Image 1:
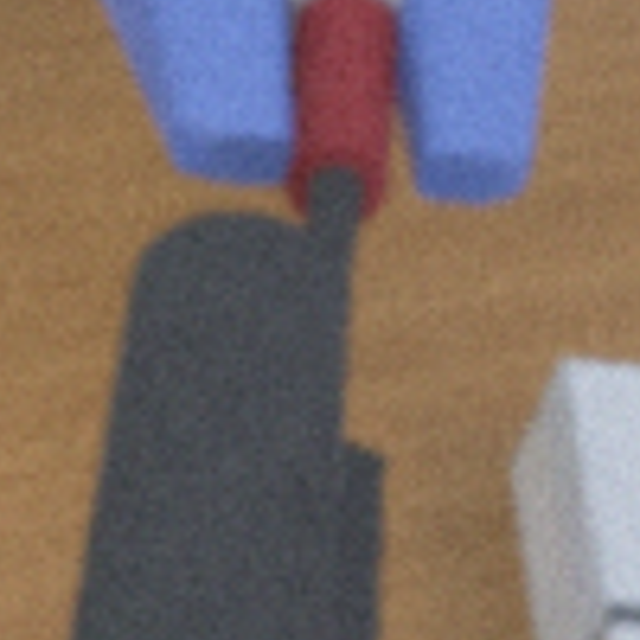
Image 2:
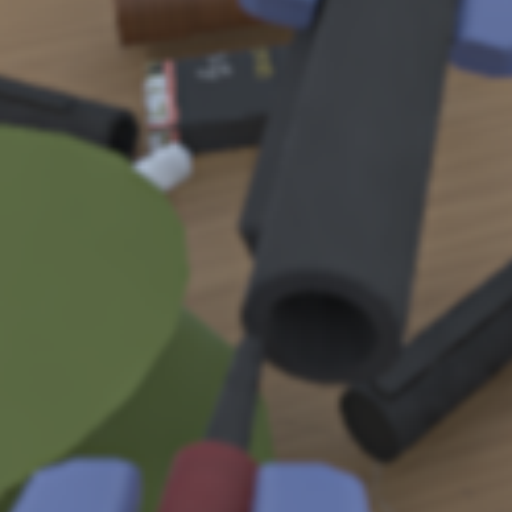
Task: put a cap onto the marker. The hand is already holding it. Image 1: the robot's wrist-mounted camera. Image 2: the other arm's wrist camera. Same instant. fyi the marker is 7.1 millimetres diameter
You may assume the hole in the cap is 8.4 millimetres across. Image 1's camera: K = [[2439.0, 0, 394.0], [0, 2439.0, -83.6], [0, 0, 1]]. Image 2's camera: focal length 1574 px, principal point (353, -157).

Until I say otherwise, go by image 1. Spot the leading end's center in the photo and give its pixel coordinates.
(241, 292)
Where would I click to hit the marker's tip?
(327, 312)
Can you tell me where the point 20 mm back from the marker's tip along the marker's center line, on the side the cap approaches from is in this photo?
(308, 583)
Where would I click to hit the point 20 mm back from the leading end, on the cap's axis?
(209, 565)
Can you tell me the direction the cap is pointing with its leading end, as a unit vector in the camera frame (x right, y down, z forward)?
[0.02, -0.54, 0.84]
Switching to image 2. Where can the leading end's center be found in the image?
(321, 331)
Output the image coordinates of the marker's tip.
(252, 346)
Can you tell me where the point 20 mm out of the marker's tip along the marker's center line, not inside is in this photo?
(300, 161)
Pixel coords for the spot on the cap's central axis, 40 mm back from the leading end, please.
(391, 5)
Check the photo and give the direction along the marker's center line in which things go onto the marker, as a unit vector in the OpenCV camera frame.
[-0.15, 0.51, -0.85]
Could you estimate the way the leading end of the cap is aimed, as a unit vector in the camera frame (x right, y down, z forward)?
[-0.15, 0.51, -0.85]
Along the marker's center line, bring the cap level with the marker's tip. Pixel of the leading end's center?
(319, 341)
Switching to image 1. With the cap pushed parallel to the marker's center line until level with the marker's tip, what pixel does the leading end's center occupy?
(242, 281)
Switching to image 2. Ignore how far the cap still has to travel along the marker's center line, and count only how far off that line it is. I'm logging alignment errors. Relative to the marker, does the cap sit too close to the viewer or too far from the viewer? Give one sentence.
It sits too close to the viewer.
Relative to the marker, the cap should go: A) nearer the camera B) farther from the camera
B
